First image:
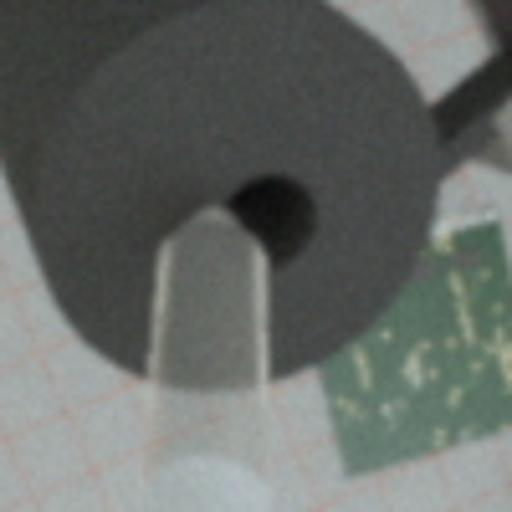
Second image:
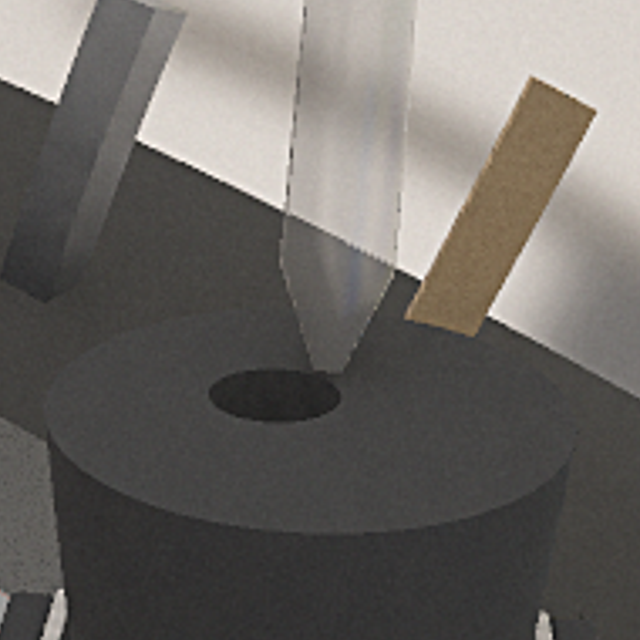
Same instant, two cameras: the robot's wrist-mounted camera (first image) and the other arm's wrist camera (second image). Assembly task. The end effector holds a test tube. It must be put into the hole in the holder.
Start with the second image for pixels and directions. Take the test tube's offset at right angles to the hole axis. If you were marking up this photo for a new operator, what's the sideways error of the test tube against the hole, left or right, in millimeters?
Right, 5.5 mm
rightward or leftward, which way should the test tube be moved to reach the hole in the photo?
leftward
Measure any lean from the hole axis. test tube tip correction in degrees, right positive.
3
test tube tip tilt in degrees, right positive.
-3
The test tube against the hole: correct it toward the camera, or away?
toward the camera
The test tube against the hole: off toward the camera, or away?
away
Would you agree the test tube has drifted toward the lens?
No
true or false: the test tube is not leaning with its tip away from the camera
true
